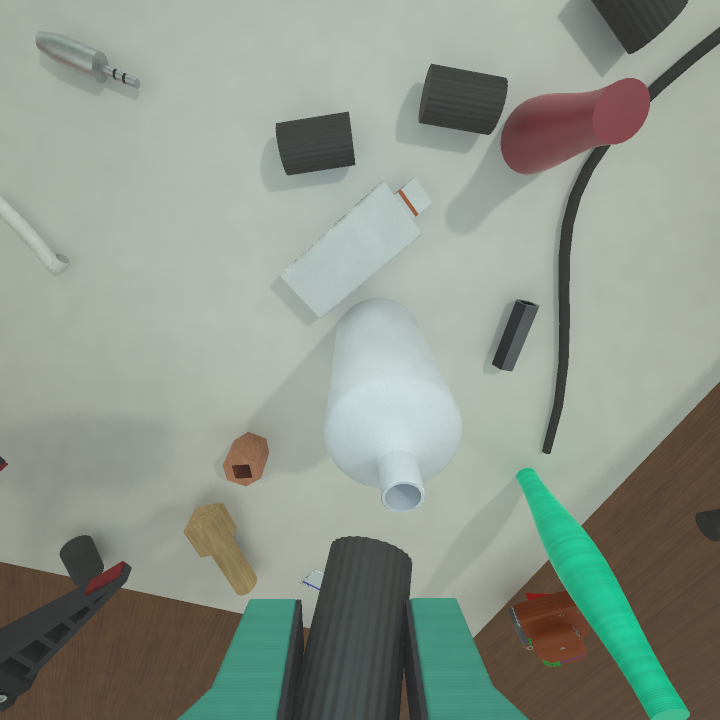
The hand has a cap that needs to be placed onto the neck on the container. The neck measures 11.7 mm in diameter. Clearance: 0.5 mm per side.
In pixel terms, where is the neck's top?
(403, 497)

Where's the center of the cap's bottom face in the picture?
(370, 555)

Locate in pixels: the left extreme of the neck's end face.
(381, 499)

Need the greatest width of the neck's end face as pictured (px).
44 px

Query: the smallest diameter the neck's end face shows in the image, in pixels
32 px

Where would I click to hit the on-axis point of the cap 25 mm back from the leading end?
(346, 705)

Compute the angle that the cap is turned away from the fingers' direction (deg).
25°

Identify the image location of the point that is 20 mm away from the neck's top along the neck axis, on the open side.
(414, 571)

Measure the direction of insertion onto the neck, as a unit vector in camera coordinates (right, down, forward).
[-0.01, -0.43, 0.90]

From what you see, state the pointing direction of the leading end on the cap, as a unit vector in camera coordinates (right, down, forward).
[0.20, -0.65, 0.73]

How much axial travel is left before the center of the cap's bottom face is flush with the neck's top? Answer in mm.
15.1 mm

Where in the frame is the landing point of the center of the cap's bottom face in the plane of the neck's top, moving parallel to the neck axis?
(368, 502)

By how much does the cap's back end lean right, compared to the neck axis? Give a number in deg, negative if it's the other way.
-14

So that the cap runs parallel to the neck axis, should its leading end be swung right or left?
left

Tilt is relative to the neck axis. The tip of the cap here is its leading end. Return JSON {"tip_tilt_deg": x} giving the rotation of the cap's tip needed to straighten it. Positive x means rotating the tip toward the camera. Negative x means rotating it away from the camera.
{"tip_tilt_deg": -15}

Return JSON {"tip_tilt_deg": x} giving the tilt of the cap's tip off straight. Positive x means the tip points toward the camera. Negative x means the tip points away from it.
{"tip_tilt_deg": 15}

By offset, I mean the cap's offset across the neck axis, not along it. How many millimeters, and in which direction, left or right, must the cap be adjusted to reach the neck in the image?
9.2 mm, right

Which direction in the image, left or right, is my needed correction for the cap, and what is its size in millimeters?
Right, 9.2 mm
